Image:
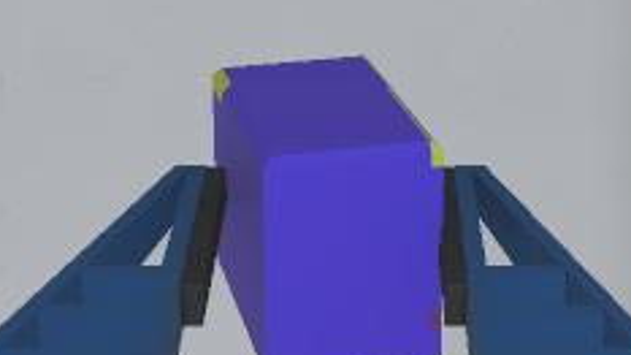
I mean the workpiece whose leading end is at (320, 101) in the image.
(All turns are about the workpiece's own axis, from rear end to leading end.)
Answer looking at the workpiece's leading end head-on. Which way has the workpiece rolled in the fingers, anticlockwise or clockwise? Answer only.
anticlockwise

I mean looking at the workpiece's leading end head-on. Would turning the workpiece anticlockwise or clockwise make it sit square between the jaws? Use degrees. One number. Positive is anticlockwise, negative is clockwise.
-15

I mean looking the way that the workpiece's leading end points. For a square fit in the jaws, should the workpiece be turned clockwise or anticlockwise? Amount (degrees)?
anticlockwise, 15°

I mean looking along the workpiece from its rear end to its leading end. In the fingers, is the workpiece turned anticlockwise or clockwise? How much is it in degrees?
clockwise, 15°
